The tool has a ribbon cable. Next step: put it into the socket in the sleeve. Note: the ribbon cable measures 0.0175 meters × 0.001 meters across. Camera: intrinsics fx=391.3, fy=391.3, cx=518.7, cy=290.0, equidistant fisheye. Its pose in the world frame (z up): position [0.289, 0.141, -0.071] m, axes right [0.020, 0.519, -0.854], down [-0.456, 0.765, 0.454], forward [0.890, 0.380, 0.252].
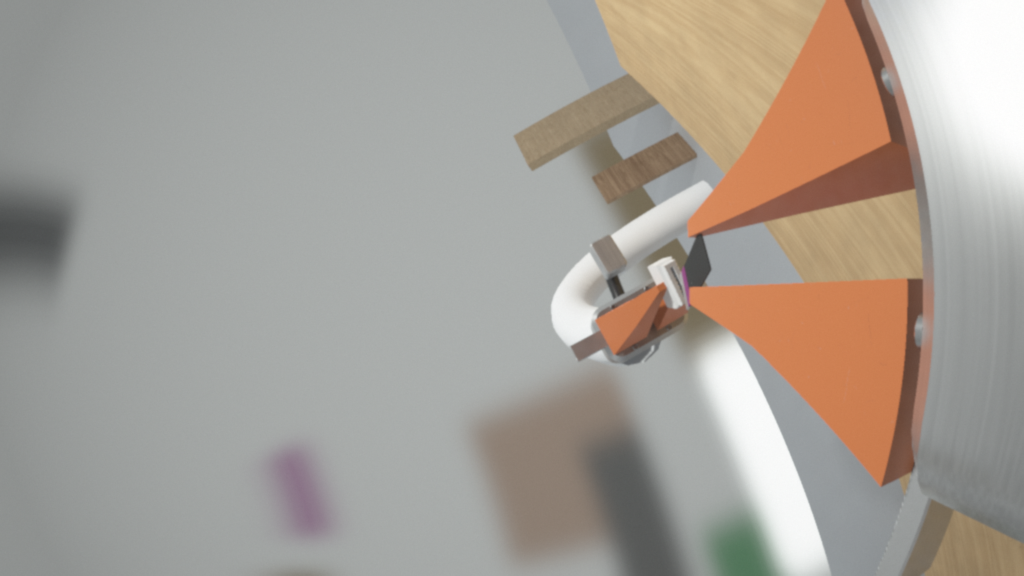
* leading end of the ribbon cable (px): [684, 292]
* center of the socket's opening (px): [678, 282]
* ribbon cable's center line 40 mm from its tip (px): [705, 249]
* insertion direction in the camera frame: [0.02, 0.00, 1.00]
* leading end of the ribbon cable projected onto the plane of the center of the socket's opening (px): [661, 292]
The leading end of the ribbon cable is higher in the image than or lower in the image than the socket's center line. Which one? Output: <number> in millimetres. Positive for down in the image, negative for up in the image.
+5.0
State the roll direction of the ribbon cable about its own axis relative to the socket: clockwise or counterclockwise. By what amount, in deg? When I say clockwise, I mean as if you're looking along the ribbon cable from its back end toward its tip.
clockwise, 24 degrees
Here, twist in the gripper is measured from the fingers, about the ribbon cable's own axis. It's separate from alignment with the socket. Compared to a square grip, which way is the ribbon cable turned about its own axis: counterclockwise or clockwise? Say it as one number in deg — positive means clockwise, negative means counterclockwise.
-6
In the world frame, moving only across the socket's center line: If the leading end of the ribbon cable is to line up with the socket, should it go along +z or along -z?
-z
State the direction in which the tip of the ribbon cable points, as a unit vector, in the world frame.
[0.62, 0.74, 0.26]
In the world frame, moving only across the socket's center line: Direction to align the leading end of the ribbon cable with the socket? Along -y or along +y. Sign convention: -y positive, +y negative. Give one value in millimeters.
-1.3
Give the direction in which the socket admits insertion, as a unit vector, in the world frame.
[0.89, 0.39, 0.24]
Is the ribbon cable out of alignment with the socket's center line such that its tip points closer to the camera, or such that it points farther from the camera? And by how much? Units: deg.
farther, 9 degrees
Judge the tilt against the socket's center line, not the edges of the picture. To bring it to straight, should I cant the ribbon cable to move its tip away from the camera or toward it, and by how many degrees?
Tip toward the camera, 9°
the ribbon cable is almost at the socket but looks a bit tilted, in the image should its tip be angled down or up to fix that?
its tip should be angled up.
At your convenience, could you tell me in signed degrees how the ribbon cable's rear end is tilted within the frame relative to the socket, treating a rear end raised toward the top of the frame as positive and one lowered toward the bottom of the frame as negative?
+24°
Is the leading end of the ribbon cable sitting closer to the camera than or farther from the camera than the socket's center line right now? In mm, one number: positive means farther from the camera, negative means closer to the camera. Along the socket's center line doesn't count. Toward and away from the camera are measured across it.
-10.6
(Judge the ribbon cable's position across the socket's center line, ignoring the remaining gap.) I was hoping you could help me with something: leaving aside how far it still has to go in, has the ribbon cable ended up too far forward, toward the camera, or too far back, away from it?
forward
